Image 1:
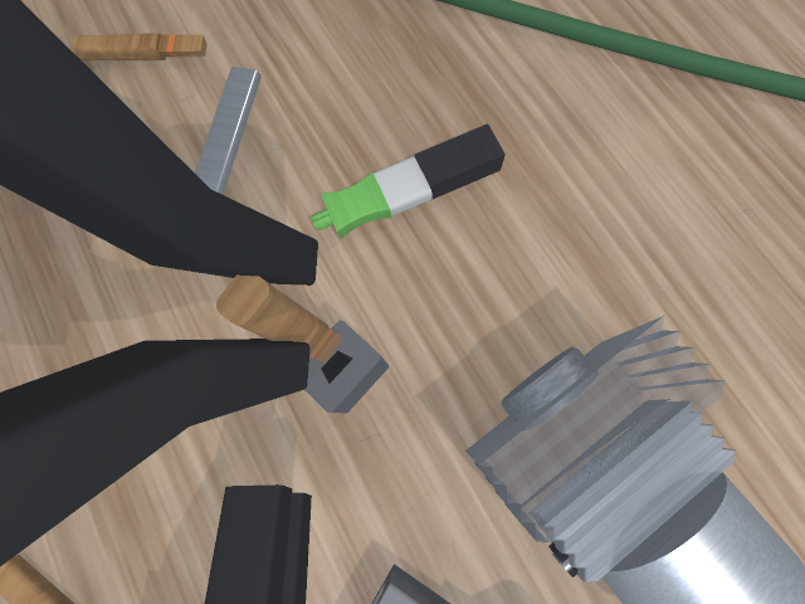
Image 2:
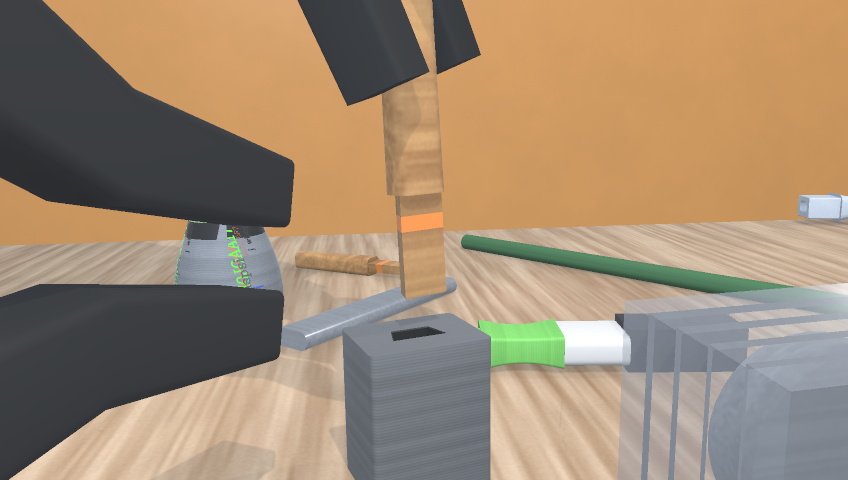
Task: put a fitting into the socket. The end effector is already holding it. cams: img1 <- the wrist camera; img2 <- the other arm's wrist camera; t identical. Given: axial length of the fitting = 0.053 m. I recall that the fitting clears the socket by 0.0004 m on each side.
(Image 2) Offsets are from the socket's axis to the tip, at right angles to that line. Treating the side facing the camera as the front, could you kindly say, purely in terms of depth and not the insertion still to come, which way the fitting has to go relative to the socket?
Toward the front
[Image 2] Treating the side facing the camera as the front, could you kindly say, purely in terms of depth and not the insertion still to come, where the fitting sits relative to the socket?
Behind it
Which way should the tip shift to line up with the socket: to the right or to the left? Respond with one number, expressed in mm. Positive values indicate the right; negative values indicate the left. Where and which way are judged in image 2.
-1.2
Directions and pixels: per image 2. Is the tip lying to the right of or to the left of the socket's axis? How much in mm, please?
1.2 mm right
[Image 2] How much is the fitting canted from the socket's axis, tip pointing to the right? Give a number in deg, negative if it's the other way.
2.2
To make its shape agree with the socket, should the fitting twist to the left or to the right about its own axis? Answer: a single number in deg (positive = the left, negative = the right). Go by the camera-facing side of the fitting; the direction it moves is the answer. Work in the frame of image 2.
6.9
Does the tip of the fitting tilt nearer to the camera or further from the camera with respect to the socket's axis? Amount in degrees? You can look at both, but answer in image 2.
1.4° nearer
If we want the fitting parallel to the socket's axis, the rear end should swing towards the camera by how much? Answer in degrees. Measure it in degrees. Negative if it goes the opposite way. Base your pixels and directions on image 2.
1.4
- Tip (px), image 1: (329, 347)
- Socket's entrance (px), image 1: (335, 365)
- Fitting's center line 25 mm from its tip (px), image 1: (299, 330)
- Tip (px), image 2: (421, 293)
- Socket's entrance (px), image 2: (414, 332)
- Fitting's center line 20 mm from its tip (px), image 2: (414, 179)
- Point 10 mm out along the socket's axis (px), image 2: (413, 275)
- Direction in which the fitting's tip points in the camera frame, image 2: [0.06, 0.99, 0.16]
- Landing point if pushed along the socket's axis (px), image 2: (421, 325)
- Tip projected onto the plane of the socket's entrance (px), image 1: (333, 350)
